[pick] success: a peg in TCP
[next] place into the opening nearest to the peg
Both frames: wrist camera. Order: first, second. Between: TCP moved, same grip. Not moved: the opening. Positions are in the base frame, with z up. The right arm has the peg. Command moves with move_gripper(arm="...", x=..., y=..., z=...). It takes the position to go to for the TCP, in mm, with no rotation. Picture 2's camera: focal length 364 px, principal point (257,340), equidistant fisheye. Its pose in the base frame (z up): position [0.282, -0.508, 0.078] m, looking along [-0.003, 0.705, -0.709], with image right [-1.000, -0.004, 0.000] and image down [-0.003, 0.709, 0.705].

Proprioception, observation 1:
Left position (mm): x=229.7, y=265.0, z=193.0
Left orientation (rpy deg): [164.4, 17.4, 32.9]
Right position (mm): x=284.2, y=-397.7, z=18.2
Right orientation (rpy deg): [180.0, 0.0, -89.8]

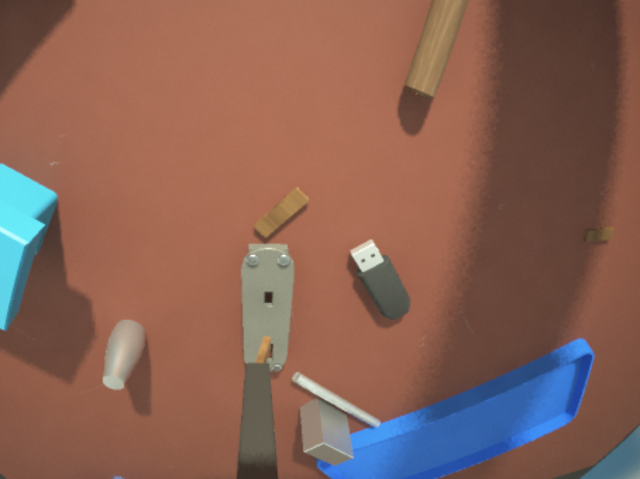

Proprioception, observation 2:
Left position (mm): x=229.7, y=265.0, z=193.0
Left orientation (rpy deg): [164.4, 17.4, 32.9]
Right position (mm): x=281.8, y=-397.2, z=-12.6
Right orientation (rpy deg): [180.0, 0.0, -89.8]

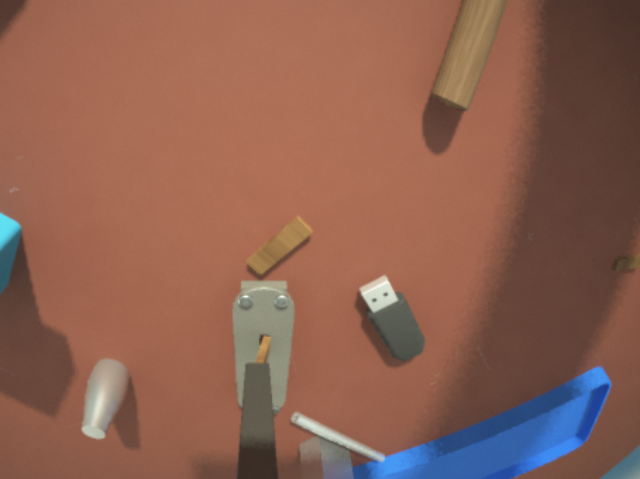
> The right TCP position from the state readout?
x=281.8, y=-397.2, z=-12.6

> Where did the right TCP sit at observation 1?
x=284.2, y=-397.7, z=18.2

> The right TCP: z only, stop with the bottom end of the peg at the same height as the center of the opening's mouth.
move_gripper(arm="right", x=281.8, y=-397.2, z=-13.0)

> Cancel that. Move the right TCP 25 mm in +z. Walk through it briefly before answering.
Now at x=281.8, y=-397.2, z=-12.6
Move by x=0.0, y=0.0, z=25.0
x: 281.8 + 0.0 = 281.8
y: -397.2 + 0.0 = -397.2
z: -12.6 + 25.0 = 12.4
Final answer: move_gripper(arm="right", x=281.8, y=-397.2, z=12.4)
